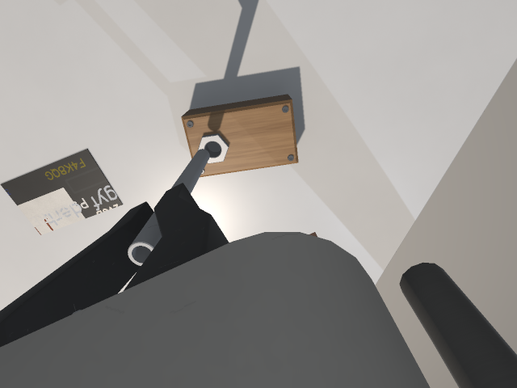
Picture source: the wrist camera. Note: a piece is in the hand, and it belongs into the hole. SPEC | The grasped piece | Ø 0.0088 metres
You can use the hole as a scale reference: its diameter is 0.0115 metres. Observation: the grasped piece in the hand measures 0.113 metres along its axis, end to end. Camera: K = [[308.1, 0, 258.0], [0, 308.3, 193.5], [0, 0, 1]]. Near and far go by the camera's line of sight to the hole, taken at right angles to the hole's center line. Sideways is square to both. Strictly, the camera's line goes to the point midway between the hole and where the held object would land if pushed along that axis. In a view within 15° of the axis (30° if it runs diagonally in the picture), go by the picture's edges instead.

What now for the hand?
Move the piece 0.43 cm right. Then slide it straight in.
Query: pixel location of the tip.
[202, 155]
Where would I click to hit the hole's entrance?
[212, 149]
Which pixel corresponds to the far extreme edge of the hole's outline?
[209, 156]
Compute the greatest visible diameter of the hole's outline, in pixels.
17 px
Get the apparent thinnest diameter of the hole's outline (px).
16 px
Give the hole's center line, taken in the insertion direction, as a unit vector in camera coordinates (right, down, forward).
[-0.01, -0.42, 0.91]
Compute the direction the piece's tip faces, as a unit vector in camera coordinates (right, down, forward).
[0.00, -0.38, 0.92]
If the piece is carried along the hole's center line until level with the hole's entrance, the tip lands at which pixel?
[207, 147]
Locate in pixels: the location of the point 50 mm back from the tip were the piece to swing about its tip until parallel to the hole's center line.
[187, 186]
